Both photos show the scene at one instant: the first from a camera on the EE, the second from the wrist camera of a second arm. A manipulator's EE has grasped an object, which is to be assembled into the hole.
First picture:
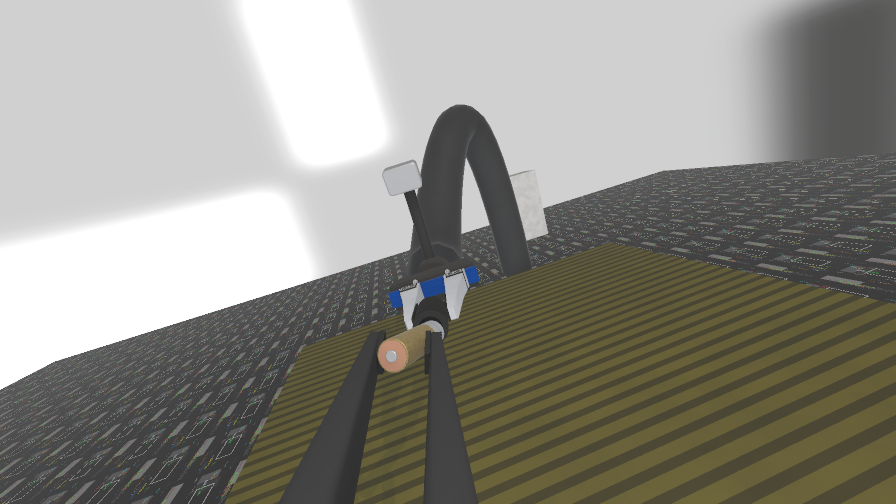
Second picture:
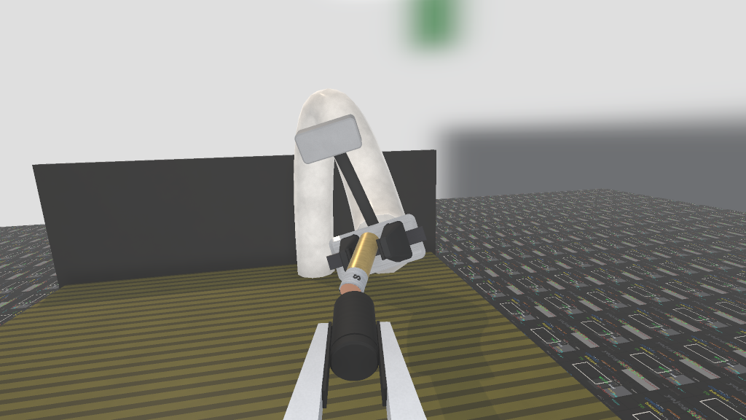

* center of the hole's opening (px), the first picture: [430, 328]
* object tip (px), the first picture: [432, 333]
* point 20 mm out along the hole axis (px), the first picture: [429, 340]
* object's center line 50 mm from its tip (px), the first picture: [392, 355]
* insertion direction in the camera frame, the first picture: [-0.03, -0.09, 1.00]
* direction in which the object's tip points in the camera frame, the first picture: [0.29, 0.05, 0.96]
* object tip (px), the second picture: [350, 292]
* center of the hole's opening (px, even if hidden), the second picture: [354, 308]
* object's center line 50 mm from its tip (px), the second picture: [369, 240]
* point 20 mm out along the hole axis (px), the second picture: [354, 288]
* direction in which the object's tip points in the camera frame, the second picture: [-0.21, 0.53, -0.82]
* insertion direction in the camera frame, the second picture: [0.05, 0.33, -0.94]
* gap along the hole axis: 13.7 mm
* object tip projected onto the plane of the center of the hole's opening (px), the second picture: [350, 305]
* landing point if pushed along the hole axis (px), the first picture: [432, 325]

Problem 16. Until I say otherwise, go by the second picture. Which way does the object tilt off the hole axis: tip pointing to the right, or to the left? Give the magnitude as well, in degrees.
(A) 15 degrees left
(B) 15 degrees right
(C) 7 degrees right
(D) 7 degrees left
A

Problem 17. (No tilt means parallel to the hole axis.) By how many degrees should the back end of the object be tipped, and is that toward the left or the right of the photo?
15°, toward the left.

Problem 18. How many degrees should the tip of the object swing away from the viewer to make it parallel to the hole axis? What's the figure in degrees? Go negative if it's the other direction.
-13

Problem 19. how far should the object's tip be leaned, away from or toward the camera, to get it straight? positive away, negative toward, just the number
-13°

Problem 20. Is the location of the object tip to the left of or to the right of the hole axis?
left

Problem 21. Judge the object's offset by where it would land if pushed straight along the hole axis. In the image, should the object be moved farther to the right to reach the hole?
Yes

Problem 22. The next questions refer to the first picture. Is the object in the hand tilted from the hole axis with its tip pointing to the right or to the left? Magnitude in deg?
right, 19 degrees

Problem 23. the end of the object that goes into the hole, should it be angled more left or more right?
left
